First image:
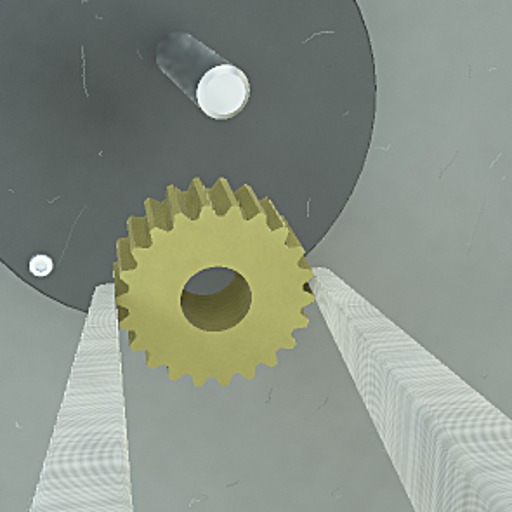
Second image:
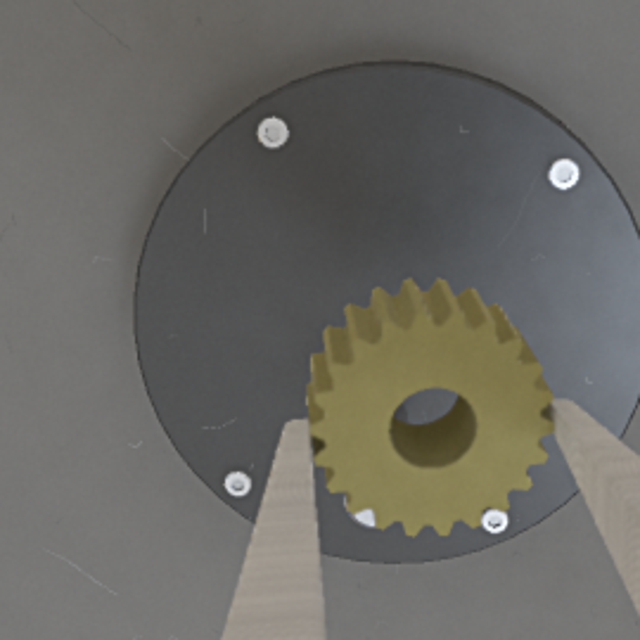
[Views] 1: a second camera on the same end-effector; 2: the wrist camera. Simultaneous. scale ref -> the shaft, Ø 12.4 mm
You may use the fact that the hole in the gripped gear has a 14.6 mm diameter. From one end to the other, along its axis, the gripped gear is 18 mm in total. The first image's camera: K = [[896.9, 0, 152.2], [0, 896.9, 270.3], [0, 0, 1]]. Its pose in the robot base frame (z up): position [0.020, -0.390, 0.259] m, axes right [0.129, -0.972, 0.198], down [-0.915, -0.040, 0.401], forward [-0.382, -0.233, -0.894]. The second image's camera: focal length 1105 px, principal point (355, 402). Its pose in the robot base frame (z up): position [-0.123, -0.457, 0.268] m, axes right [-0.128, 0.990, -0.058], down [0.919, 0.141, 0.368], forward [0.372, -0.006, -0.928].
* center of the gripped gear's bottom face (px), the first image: (204, 265)
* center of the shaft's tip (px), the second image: (374, 505)
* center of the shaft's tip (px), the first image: (225, 93)
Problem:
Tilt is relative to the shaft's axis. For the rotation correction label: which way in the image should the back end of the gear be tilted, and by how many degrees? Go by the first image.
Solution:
Right, 7°
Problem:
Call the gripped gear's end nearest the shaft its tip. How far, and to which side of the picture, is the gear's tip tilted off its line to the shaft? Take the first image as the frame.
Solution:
7° to the right
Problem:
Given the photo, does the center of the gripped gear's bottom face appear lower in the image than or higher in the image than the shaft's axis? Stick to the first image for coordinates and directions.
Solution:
lower
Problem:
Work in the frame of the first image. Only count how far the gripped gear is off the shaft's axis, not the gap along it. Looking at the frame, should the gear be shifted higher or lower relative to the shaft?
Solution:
Higher
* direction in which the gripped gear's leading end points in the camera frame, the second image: [-0.07, -0.39, 0.92]
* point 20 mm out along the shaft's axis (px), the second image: (369, 553)
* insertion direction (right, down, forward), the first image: [-0.20, -0.40, 0.89]
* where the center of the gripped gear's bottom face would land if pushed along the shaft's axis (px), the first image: (185, 234)
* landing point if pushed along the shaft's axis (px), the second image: (419, 352)
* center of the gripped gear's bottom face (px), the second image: (419, 387)
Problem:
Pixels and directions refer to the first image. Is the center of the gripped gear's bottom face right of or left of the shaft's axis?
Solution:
left
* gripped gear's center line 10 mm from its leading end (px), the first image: (210, 283)
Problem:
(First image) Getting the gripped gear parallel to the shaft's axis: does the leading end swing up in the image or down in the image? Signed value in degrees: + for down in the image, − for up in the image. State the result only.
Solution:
-1
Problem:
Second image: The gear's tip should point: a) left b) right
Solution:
b
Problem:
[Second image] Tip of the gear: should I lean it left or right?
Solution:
Right.
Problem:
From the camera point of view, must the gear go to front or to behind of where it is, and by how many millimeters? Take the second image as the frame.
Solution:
To behind, 33.9 mm
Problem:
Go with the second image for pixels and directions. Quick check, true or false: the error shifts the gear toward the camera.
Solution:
True
